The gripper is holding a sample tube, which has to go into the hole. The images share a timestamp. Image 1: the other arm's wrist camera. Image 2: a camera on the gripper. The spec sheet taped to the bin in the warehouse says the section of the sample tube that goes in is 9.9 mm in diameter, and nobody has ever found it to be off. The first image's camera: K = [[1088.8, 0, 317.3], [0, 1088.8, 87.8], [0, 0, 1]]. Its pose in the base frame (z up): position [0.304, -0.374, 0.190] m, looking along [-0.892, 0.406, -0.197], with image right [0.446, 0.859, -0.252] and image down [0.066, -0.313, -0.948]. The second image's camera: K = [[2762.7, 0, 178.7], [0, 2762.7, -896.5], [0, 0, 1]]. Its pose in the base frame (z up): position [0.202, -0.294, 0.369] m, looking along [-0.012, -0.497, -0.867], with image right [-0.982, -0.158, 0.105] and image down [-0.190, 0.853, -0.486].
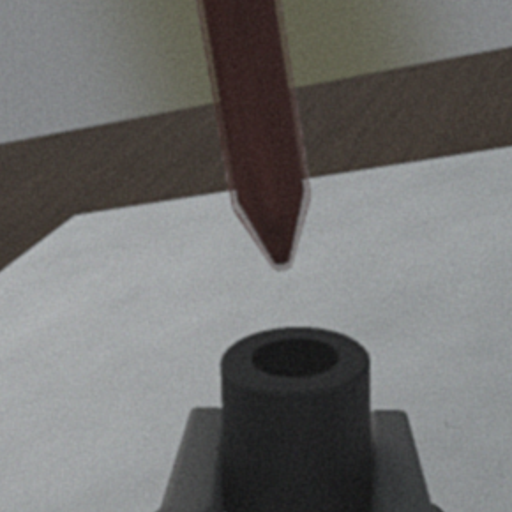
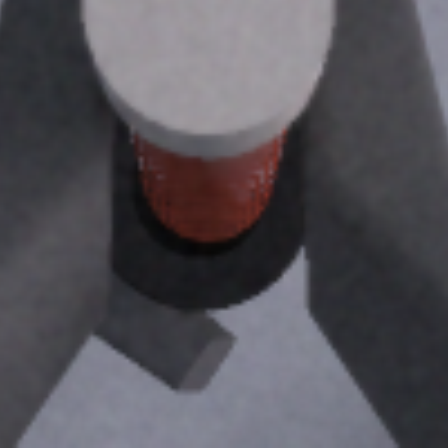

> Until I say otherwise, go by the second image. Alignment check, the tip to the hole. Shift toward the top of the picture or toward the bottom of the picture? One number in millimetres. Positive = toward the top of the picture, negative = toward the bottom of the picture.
-1
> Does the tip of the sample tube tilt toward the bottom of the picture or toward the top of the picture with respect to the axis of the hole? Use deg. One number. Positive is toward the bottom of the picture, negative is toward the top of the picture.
8
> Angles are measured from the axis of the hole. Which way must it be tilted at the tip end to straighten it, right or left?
right
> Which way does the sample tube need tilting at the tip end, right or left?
Right
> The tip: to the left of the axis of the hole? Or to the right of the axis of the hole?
Right
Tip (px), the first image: (282, 267)
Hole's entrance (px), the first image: (295, 357)
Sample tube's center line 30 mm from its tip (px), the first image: (244, 34)
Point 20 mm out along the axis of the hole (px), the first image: (292, 206)
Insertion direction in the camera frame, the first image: [0.01, 0.98, 0.21]
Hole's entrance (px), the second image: (199, 184)
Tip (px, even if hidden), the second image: (208, 180)
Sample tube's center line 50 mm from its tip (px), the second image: (208, 106)
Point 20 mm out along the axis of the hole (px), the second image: (188, 199)
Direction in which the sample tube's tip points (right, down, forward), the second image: [0.01, 0.44, 0.90]
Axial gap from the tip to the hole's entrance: 12 mm
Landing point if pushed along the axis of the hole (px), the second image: (213, 172)
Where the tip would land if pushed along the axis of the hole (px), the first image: (284, 355)
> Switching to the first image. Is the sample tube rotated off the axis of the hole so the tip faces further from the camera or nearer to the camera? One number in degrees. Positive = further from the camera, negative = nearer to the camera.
3
